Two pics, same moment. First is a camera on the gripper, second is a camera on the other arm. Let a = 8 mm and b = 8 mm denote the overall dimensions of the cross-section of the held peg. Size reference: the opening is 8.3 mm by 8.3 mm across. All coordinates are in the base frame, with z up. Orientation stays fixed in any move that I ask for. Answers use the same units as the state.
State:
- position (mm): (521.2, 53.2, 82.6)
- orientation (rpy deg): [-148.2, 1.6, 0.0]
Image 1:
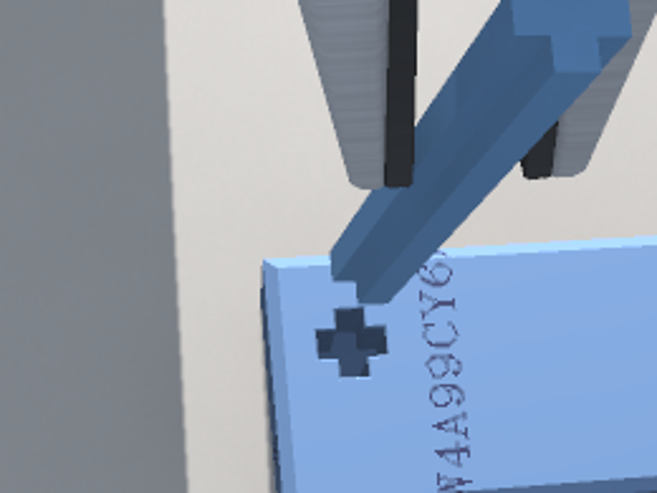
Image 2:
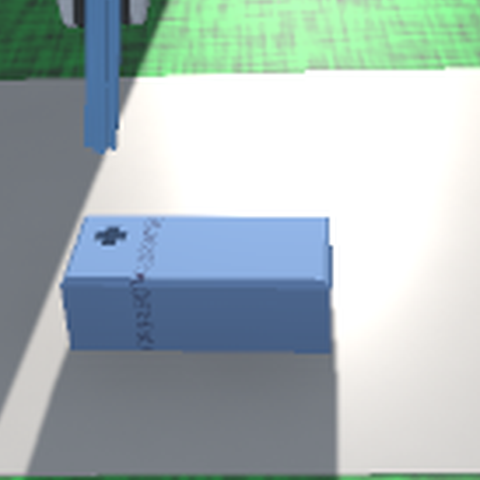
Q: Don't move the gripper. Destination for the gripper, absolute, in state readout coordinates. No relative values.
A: (521.2, 53.2, 82.6)
